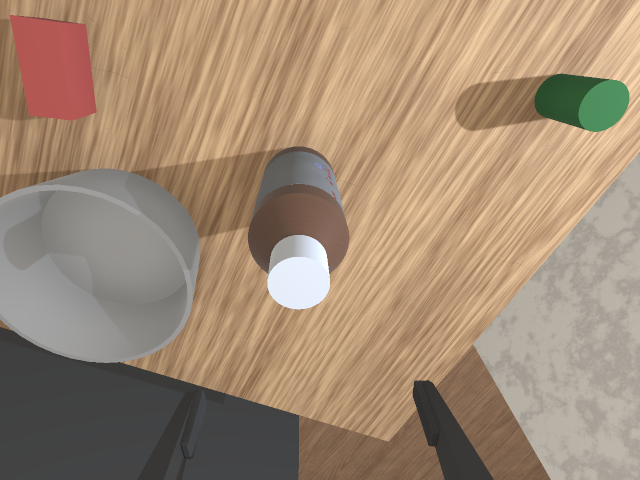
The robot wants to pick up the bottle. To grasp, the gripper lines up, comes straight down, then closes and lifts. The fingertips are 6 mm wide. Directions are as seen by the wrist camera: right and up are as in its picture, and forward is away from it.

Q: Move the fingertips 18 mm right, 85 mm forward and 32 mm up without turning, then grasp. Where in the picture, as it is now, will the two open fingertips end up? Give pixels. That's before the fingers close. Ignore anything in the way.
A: [294, 259] and [407, 256]

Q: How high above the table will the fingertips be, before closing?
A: 121 mm

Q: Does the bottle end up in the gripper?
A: No.
